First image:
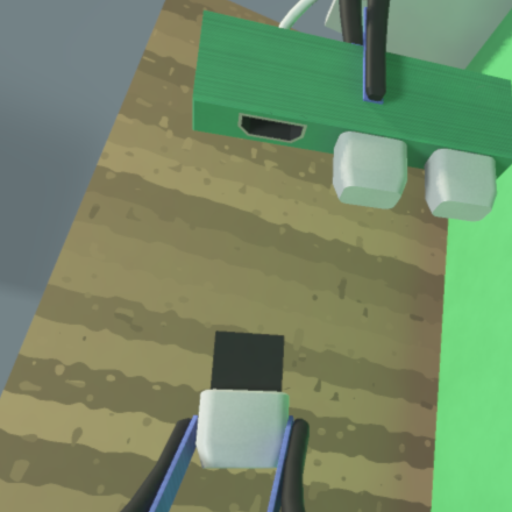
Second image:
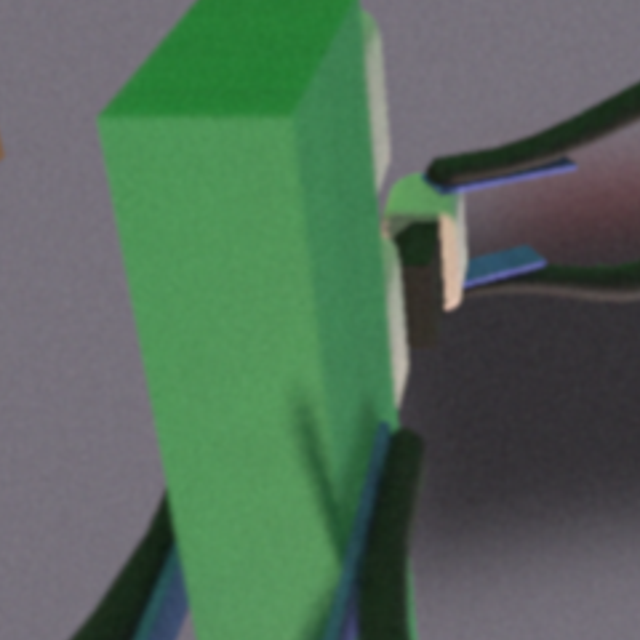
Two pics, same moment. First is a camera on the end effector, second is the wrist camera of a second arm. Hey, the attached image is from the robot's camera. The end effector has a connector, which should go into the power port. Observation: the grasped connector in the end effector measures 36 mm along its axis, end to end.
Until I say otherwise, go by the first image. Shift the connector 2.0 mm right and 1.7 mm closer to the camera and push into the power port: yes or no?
Yes. It's already straight, so go ahead.
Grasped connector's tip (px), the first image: (249, 336)
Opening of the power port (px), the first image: (271, 129)
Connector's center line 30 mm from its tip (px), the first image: (241, 444)
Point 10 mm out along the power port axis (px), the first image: (269, 156)
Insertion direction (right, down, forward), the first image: [0.00, -0.95, 0.32]
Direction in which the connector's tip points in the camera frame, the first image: [-0.01, -0.95, 0.32]
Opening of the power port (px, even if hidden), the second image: (352, 570)
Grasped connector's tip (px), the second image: (409, 308)
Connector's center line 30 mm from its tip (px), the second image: (429, 227)
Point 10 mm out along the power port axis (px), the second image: (365, 520)
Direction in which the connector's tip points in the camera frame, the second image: [0.00, 0.44, -0.90]
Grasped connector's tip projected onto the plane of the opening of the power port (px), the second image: (341, 580)
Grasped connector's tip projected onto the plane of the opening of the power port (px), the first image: (265, 131)
